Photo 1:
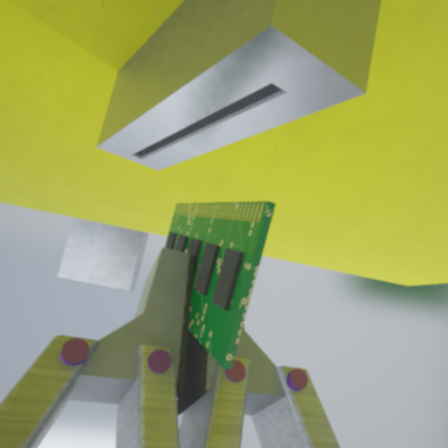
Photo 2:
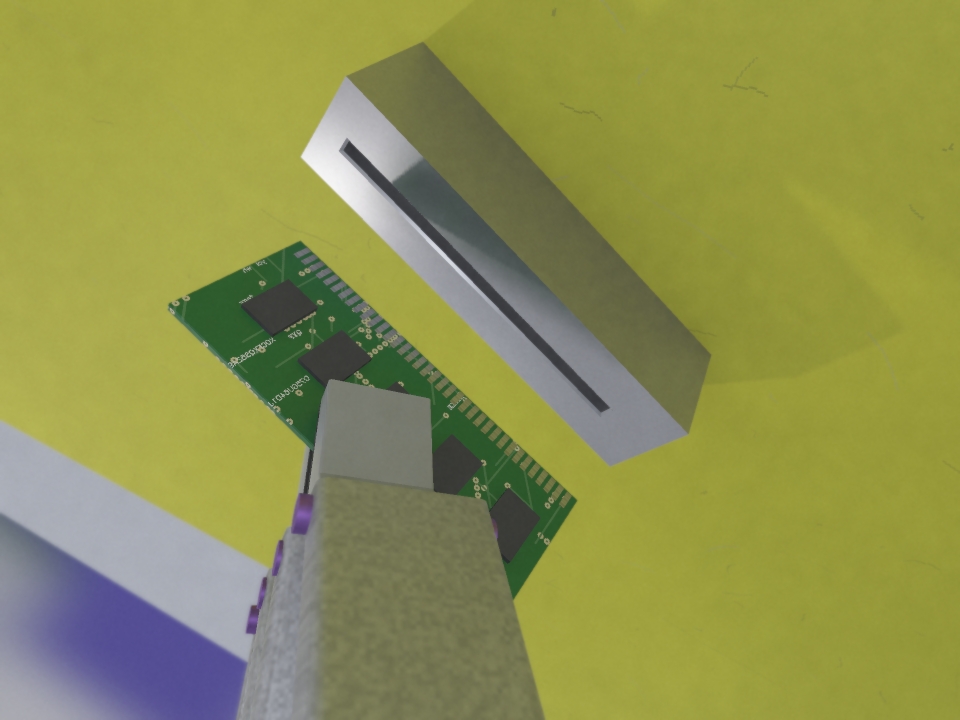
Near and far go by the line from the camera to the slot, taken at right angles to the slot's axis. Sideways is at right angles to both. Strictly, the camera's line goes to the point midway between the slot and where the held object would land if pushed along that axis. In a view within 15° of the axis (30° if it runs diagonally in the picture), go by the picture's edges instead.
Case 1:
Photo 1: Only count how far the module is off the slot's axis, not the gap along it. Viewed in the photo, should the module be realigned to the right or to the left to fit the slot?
Left
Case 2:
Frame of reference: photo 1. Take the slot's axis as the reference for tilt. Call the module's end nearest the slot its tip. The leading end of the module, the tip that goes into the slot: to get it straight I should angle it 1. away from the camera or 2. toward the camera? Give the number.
1
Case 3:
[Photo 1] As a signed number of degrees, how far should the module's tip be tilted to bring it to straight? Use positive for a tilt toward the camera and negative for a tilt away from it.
-8°
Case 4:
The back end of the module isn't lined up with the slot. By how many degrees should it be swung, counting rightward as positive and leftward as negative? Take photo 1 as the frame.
+3°
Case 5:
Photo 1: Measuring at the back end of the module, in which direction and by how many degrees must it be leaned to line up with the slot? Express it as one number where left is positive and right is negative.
-3°
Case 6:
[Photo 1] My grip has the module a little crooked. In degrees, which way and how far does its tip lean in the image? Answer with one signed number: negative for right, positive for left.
-3°
